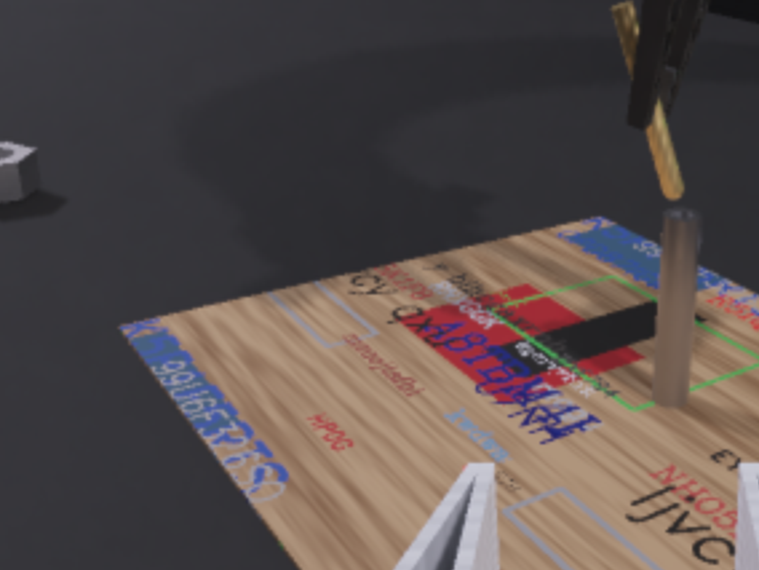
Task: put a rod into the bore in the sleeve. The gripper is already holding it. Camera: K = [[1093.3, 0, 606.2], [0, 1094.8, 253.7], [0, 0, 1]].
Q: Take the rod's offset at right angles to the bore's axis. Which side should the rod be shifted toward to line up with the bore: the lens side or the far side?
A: the far side

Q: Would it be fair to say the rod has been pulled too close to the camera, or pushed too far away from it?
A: pulled

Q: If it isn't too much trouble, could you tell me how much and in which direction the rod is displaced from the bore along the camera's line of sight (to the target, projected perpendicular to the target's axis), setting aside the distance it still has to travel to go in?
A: 7 mm toward the camera

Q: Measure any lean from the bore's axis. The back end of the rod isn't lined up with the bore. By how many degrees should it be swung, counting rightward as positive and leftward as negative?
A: +18°

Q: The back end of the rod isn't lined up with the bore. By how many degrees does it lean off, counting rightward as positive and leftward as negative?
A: -18°

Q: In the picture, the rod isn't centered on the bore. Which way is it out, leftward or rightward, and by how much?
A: Leftward, 2 mm

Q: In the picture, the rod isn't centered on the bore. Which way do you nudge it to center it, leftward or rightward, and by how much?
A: Rightward, 2 mm

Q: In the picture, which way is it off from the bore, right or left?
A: left

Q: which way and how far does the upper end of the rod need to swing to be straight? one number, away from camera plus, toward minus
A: +3°

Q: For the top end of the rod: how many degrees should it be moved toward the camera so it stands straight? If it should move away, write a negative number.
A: -3°
